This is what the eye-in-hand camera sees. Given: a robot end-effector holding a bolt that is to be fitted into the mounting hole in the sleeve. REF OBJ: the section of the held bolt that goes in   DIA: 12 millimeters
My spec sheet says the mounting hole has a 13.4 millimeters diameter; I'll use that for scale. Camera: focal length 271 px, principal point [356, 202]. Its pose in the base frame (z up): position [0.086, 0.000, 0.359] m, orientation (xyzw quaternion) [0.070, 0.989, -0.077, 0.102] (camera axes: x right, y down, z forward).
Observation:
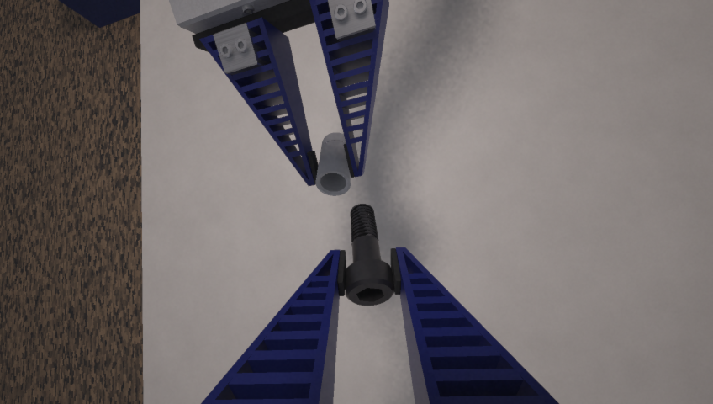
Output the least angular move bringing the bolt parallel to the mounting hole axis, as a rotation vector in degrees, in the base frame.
[-5, 3, -4]

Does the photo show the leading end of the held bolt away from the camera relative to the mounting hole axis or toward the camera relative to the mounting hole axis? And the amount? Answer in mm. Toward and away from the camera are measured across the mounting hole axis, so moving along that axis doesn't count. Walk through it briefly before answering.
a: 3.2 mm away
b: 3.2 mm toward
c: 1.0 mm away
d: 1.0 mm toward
Tip at [362, 211], mounting hole at [333, 184]
Gap along the axis ≈ 14.9 mm
Pushed straight in, it lands at [362, 189]
Its miss has a component of 4.4 px away from the camera
Scale that way ≈ 1.37 px/mm
Offset = 4.4 / 1.37 = 3.2 mm
So: a

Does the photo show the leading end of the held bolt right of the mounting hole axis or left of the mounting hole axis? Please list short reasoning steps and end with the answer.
Tip at [362, 211], mounting hole at [333, 184]
Gap along the axis ≈ 14.9 mm
Pushed straight in, it lands at [362, 189]
Its miss has a component of 29.2 px right
Scale that way ≈ 1.93 px/mm
Offset = 29.2 / 1.93 = 15.1 mm
So: right

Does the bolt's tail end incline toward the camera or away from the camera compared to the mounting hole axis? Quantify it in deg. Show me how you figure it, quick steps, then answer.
Tip at [362, 211]
30 mm back along its center line: [367, 263]
If it were straight, that would be at [362, 267]
The difference has a component of 3.9 px toward the camera
At about 1.22 px/mm, that's 3.9 / 1.22 = 3.2 mm
Its tail end leans asin(3.2 / 30) = 6° that way, so its tip points away from the camera
So: 6 deg toward

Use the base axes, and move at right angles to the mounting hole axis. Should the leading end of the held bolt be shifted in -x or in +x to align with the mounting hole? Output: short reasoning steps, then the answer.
Move right ≈ -15.1 mm, along [-0.95, 0.17, -0.25]
Move away from the camera ≈ -3.2 mm, along [0.30, 0.52, -0.80]
x: -15.1 × -0.95 + -3.2 × 0.3 = 13.4 mm
So: +x

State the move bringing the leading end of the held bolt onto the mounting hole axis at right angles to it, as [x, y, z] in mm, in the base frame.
[13.4, -4.2, 6.4]

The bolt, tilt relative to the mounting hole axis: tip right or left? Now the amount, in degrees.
4 deg left

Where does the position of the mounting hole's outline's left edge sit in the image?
[320, 183]

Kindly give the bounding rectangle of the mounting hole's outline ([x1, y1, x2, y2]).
[320, 174, 346, 192]

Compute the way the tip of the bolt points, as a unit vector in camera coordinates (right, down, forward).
[-0.06, -0.67, 0.74]

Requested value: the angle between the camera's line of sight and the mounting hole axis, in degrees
45

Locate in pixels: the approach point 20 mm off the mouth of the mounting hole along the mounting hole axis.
[330, 214]

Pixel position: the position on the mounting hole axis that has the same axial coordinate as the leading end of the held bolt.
[330, 205]
